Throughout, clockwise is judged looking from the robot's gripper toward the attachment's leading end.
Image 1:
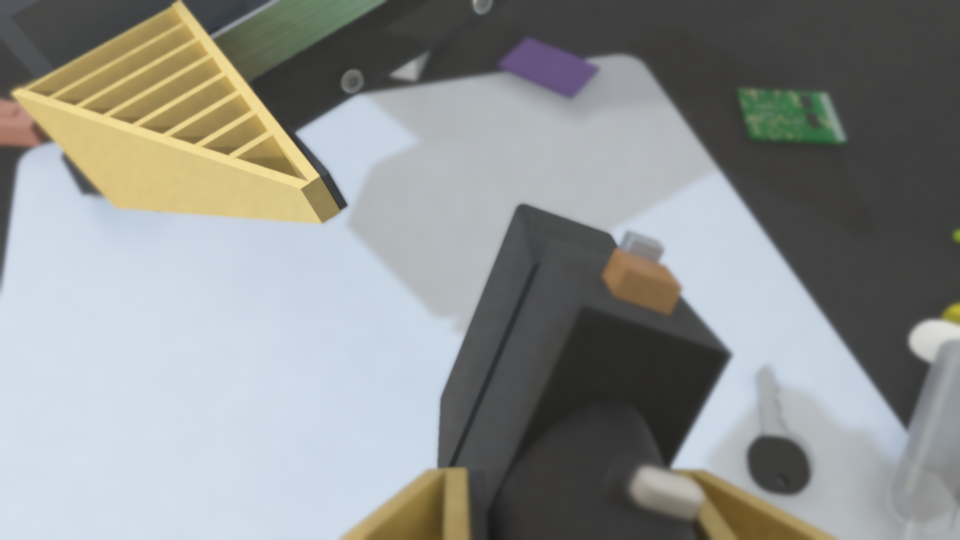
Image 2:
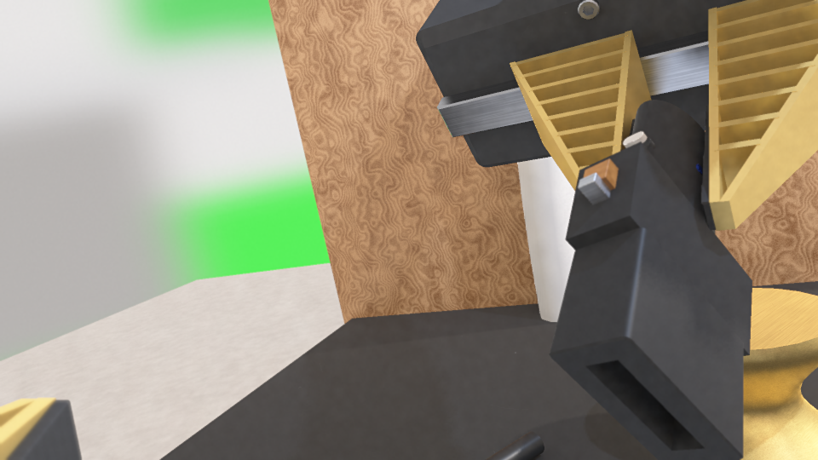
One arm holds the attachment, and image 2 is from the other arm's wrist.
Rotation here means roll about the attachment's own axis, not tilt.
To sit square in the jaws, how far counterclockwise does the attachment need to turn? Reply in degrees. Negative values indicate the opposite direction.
19
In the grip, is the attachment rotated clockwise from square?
yes
